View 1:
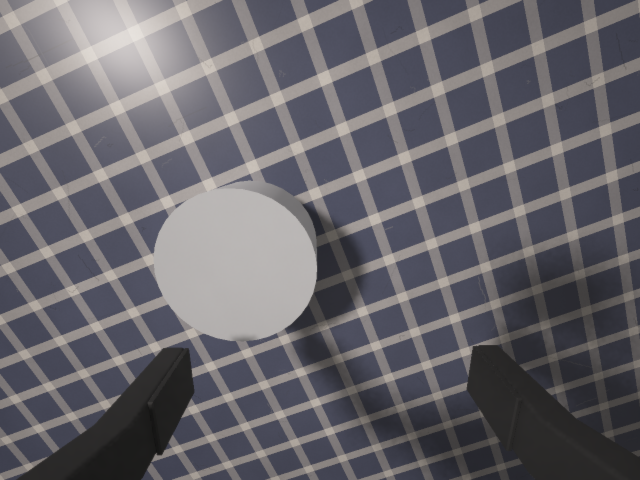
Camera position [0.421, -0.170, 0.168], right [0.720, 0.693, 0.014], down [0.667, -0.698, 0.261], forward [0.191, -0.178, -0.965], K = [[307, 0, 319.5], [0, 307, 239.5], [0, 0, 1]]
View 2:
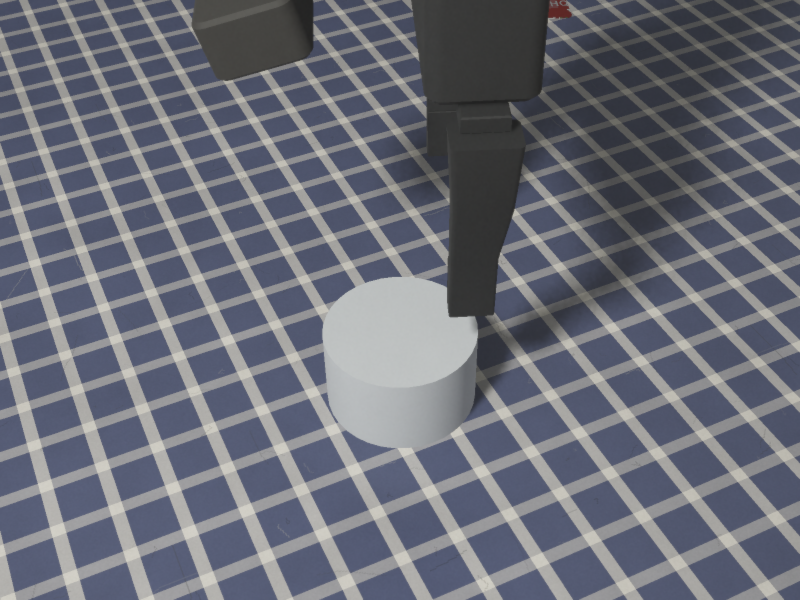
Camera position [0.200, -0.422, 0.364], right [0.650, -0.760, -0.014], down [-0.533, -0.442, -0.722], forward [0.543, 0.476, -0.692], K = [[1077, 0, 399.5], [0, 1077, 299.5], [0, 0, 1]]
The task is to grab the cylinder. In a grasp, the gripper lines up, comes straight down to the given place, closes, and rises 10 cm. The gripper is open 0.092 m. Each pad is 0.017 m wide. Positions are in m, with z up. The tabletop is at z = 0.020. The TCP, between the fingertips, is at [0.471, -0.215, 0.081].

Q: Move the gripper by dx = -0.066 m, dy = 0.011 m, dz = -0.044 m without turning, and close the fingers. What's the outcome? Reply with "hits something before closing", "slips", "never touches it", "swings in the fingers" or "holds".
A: slips

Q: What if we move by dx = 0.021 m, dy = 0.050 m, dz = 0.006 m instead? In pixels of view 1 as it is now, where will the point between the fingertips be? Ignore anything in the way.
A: [499, 320]

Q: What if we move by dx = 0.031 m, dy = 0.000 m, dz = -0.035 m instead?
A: [374, 357]

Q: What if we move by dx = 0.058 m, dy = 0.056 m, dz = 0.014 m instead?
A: [612, 398]

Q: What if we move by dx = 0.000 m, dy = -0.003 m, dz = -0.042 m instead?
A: [322, 312]

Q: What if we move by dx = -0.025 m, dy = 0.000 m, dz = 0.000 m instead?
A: [274, 322]

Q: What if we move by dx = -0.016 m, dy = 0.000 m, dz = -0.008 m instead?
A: [297, 327]

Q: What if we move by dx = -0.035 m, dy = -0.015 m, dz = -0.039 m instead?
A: [247, 284]
